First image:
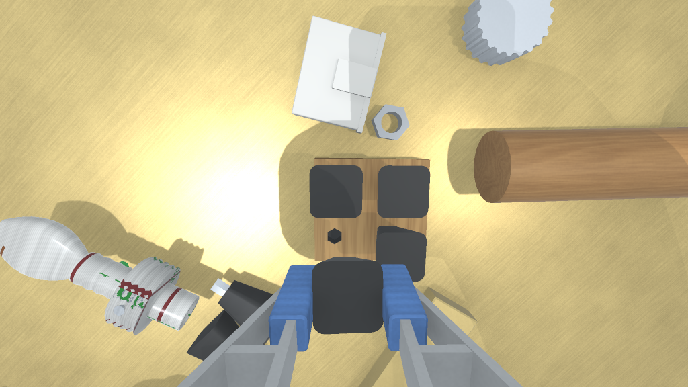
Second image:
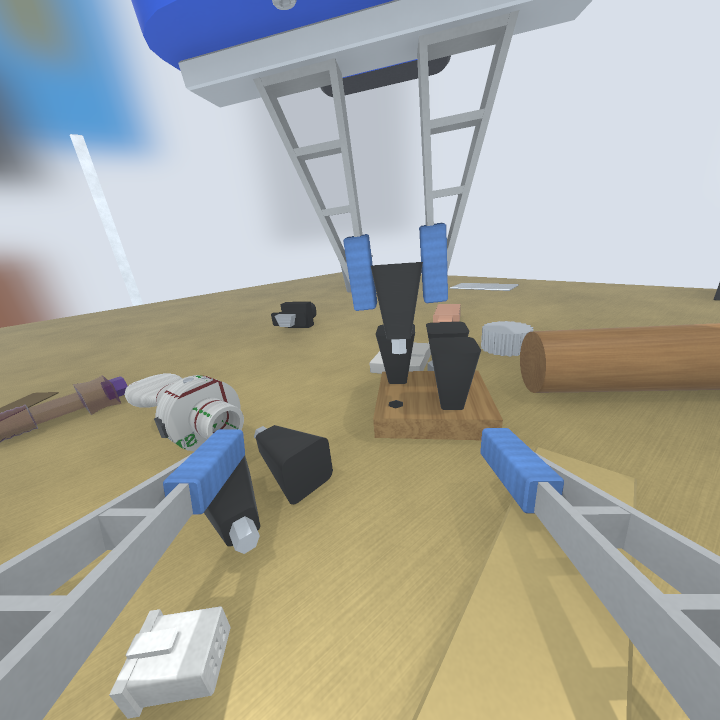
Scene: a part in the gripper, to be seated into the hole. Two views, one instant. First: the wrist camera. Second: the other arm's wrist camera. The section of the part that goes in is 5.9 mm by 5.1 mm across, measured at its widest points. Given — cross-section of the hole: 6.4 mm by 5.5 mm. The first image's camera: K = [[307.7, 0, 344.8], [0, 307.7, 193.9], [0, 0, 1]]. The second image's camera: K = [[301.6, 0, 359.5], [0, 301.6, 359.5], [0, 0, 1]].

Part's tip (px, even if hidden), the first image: (342, 266)
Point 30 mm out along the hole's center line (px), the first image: (335, 263)
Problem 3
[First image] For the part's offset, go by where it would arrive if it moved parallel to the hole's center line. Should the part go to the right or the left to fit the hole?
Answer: It should go to the left.
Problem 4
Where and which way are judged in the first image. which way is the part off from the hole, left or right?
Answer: right
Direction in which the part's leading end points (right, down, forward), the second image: [0.06, 0.97, 0.24]
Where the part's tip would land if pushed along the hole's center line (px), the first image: (340, 244)
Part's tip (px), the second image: (399, 352)
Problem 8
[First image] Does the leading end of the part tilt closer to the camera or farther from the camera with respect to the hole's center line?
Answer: Farther
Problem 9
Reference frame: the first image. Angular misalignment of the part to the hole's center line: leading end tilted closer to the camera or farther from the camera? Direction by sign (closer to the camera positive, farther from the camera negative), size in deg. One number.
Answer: -8
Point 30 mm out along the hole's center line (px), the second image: (392, 333)
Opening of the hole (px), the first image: (334, 236)
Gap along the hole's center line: 23.7 mm
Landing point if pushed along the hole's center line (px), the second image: (401, 408)
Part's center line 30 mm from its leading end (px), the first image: (347, 296)
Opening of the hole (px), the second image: (395, 404)
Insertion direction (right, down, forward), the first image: [-0.05, -0.15, 0.99]
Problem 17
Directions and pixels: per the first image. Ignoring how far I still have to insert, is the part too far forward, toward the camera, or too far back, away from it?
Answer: It's too far back.
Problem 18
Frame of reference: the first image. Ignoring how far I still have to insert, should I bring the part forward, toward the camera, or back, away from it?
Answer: I should bring it forward.
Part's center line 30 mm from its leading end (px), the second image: (396, 266)
